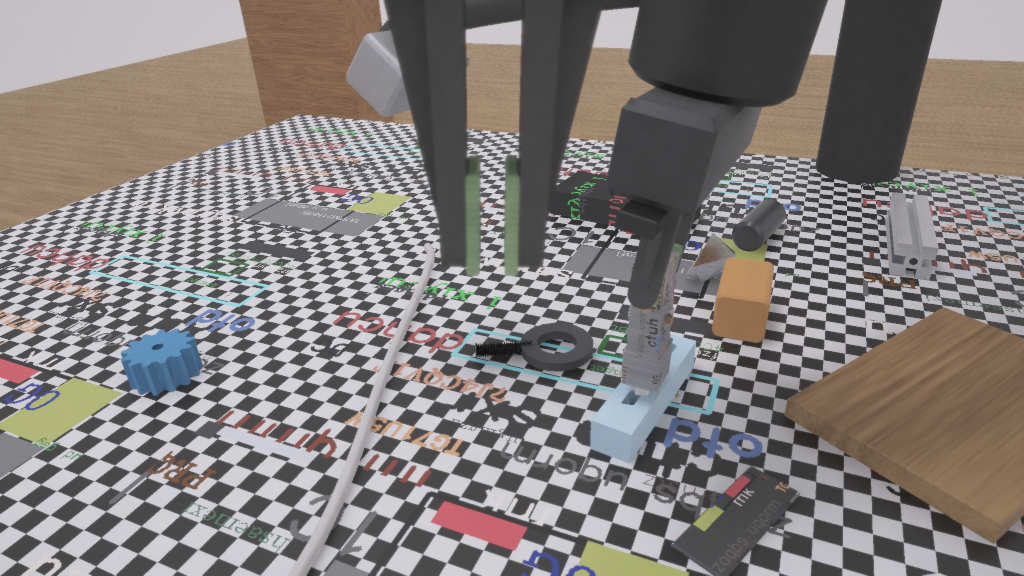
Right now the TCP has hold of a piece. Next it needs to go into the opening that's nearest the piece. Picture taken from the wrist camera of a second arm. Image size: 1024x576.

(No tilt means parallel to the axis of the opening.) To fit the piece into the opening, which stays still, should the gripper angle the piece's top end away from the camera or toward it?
Angle the top end 2 degrees toward the camera.
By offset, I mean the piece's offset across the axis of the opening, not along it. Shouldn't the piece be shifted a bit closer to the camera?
Yes
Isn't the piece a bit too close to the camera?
No
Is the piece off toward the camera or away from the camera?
away from the camera
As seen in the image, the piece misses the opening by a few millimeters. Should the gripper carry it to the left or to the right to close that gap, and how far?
To the left, 4.8 mm
